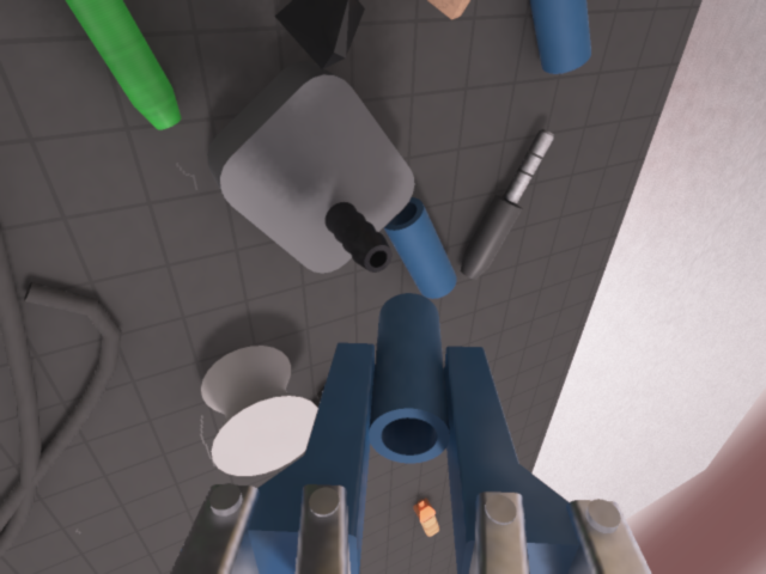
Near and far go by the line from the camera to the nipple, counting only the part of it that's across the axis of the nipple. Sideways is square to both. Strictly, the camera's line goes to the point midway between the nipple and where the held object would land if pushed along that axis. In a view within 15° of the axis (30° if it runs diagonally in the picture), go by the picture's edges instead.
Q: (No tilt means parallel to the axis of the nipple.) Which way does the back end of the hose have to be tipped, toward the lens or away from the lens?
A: Away from the lens

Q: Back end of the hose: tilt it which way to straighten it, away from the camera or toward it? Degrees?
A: Away from the camera, 21°

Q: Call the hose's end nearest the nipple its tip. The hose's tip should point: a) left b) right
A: a

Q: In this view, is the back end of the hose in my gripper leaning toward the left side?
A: Yes

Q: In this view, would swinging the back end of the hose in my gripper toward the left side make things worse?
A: Yes

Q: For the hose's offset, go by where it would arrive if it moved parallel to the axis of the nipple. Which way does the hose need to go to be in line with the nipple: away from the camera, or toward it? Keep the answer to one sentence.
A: It needs to go toward the camera.

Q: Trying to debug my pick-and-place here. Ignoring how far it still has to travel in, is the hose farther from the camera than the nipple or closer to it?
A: Farther
